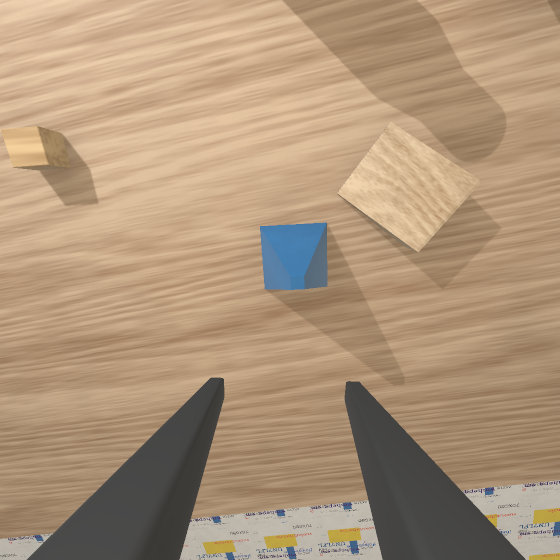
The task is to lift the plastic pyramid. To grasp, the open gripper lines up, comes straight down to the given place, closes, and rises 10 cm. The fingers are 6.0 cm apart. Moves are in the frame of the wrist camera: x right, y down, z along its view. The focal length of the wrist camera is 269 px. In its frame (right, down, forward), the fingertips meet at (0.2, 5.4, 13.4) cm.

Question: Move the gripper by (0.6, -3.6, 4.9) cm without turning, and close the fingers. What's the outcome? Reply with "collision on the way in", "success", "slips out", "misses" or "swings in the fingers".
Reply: misses

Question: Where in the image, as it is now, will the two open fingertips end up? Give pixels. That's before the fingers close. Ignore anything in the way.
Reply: (247, 305) and (336, 307)

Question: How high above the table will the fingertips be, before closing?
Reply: 4.5 cm

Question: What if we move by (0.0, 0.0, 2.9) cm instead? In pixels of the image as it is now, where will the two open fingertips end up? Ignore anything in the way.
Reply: (234, 368) and (333, 370)

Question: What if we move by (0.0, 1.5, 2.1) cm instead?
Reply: (231, 398) and (336, 401)

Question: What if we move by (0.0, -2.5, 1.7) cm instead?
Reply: (230, 330) and (337, 332)

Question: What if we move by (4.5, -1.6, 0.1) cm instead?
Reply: (314, 355) and (436, 358)

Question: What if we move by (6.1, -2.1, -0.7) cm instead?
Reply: (349, 348) and (477, 351)

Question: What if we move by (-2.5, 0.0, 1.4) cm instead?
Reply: (184, 376) and (293, 379)

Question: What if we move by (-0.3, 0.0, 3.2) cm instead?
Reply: (230, 366) and (327, 369)
